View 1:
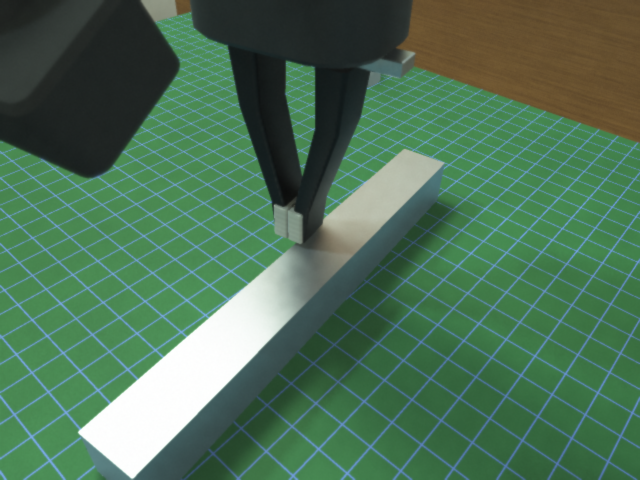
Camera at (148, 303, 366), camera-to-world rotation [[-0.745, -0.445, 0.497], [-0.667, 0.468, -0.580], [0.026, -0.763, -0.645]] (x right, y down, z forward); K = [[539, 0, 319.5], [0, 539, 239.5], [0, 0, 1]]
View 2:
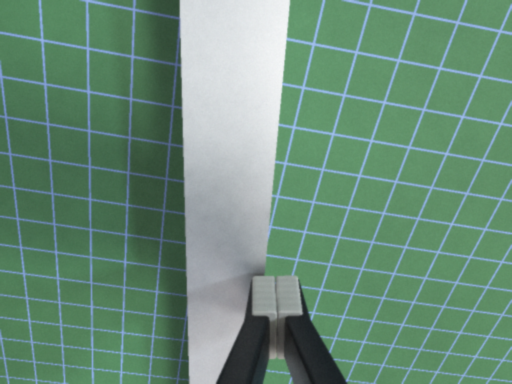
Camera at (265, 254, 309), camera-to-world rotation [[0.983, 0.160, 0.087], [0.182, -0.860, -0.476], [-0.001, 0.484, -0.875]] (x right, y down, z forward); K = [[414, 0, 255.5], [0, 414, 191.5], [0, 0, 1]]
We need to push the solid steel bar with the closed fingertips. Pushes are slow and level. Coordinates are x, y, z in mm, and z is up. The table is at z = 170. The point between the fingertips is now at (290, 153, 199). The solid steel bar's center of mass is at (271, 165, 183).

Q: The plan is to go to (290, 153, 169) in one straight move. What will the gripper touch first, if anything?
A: The solid steel bar
